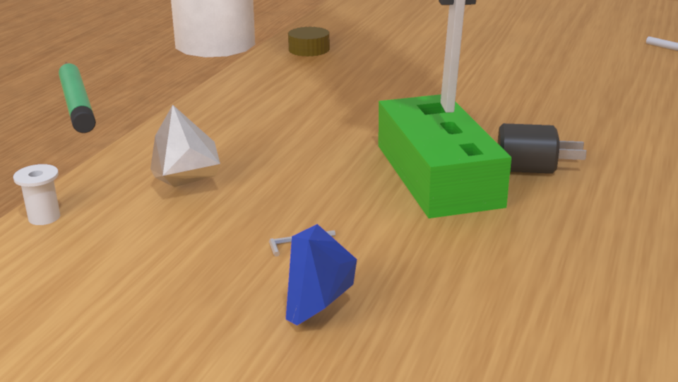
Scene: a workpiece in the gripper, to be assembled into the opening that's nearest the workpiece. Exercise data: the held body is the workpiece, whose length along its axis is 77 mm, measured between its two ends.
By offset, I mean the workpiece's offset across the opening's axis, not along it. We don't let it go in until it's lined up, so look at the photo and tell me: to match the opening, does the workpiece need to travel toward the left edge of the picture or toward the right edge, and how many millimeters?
Toward the right edge, 3.2 mm
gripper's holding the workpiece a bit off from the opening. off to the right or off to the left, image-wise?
to the left
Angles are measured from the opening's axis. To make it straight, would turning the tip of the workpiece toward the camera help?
Yes
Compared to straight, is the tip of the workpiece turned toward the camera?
No
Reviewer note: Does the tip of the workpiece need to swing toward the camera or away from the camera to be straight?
The tip needs to swing 2° toward the camera.
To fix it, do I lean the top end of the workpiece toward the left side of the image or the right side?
Left side
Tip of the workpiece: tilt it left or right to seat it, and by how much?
Right by 2°
